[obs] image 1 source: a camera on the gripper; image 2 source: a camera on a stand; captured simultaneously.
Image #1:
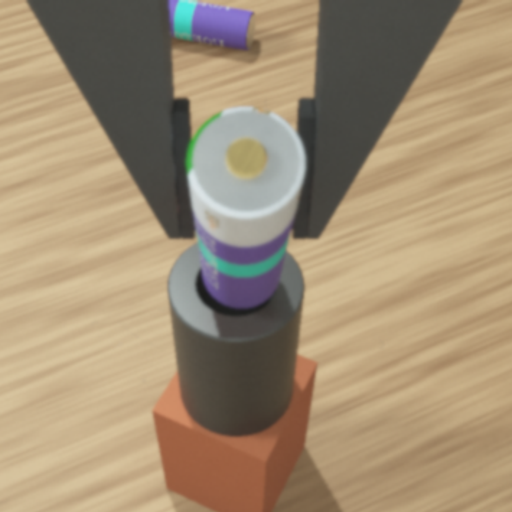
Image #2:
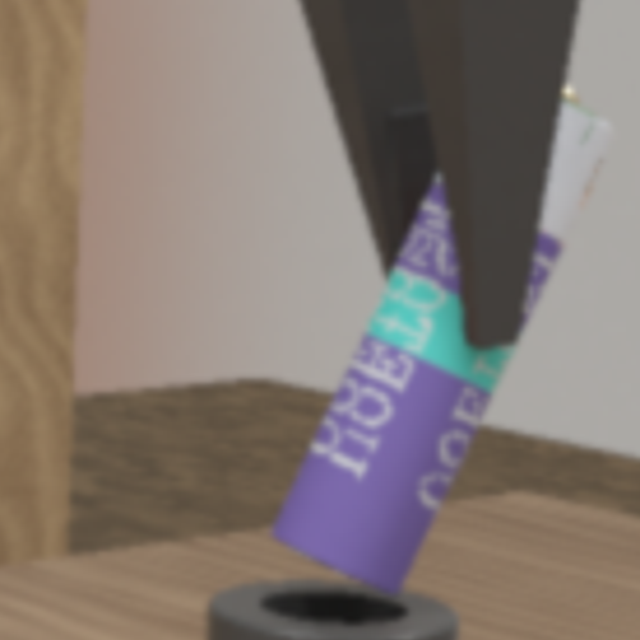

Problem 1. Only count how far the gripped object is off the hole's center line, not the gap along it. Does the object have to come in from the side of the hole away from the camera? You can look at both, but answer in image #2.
Yes
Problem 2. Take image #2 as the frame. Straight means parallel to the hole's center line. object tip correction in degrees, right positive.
22
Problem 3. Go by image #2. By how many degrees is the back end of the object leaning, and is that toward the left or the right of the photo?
22°, toward the right.
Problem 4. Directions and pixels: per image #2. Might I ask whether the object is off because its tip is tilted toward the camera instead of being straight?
Yes
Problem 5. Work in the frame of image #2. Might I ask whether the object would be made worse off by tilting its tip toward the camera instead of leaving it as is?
Yes
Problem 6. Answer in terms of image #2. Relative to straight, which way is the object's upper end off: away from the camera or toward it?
Its upper end is off away from the camera.
